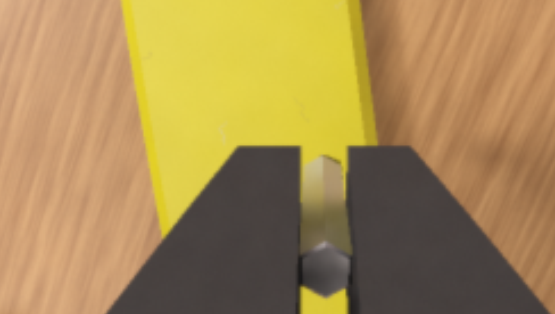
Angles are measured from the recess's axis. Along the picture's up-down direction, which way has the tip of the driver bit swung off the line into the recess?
Downward
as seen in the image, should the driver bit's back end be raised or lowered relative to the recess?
it should be lowered.
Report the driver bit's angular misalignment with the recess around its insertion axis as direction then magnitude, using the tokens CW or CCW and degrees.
CW 7.6
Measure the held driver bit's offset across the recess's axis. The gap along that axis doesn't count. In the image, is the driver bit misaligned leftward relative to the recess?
Yes
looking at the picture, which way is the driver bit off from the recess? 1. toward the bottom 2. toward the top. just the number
2
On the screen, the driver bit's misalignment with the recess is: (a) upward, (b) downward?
(a) upward
